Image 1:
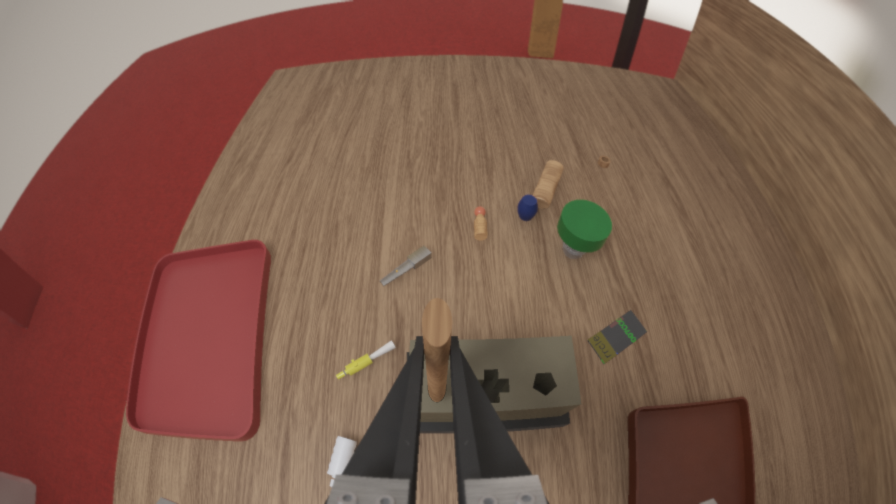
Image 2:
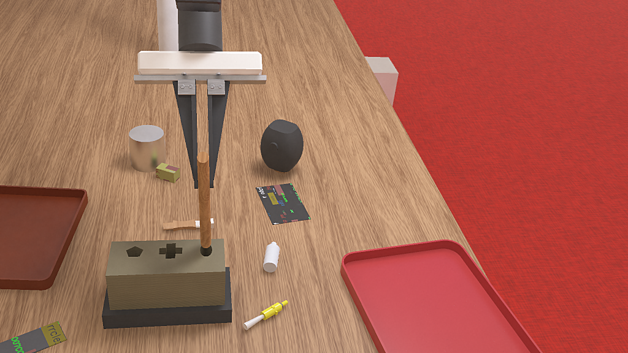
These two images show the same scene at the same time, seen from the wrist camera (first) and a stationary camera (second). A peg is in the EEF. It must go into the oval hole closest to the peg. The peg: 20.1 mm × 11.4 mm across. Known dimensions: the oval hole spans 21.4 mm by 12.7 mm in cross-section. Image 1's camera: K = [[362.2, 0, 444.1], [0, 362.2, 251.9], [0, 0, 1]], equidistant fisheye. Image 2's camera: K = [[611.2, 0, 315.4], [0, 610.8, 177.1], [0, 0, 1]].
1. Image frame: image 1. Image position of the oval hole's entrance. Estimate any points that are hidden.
[437, 387]
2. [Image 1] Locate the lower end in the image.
[436, 387]
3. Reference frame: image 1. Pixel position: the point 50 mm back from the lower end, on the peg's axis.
[437, 365]
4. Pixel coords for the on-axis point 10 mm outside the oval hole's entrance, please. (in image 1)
[436, 383]
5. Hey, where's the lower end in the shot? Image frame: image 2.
[205, 242]
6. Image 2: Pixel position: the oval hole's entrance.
[206, 249]
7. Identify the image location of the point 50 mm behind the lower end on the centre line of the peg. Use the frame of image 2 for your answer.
[204, 204]
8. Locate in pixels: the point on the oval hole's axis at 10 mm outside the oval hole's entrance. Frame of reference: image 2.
[206, 242]
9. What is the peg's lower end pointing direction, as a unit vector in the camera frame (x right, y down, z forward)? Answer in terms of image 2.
[-0.07, 0.82, 0.56]
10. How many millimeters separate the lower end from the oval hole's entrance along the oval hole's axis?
9.1 mm
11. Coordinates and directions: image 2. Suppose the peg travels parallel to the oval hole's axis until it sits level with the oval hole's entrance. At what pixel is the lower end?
[205, 248]
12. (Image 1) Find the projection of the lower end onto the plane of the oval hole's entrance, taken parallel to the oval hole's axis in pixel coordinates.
[437, 390]
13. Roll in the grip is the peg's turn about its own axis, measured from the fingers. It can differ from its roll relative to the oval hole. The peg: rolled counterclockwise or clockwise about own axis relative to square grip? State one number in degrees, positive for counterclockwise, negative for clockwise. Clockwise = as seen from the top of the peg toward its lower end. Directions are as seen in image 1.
0
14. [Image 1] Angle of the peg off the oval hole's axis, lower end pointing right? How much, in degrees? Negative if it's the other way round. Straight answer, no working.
-1
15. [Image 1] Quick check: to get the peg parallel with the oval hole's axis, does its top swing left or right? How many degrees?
Left, 1 degree
